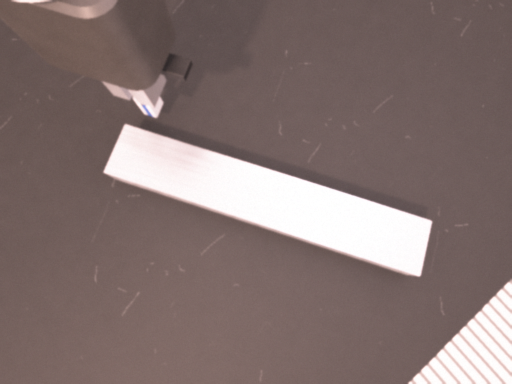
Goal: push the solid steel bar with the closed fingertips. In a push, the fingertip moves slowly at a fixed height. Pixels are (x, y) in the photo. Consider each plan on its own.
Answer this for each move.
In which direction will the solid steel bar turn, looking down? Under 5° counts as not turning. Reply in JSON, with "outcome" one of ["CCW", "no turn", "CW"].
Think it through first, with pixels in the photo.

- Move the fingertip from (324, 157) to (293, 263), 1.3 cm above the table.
Center of mass: (264, 199)
Looking along the push, its line passes 3.7 cm left of the center of mass.
Pushing on the left turns it clockwise.
Answer: {"outcome": "CW"}

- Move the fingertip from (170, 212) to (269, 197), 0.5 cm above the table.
Center of mass: (264, 199)
Looking along the push, its line passes 0.2 cm left of the center of mass.
The fingertip meets that side 63° from head-on, so it slides along it, and the force ends up left of the center of mass.
That turns it clockwise.
Answer: {"outcome": "CW"}

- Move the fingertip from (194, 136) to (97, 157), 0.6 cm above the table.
Center of mass: (264, 199)
Looking along the push, its line passes 7.1 cm right of the center of mass.
Pushing on the right turns it counterclockwise.
Answer: {"outcome": "CCW"}

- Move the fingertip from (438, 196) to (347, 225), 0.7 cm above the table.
Center of mass: (264, 199)
Looking along the push, its line passes 4.2 cm left of the center of mass.
Pushing on the left turns it clockwise.
Answer: {"outcome": "CW"}

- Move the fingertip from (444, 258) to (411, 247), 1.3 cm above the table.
Center of mass: (264, 199)
The line of the push goes through the center of mass.
That leaves almost no lever to turn it.
Answer: {"outcome": "no turn"}

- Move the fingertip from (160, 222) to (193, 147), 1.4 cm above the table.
Center of mass: (264, 199)
Looking along the push, its line passes 7.3 cm left of the center of mass.
Pushing on the left turns it clockwise.
Answer: {"outcome": "CW"}
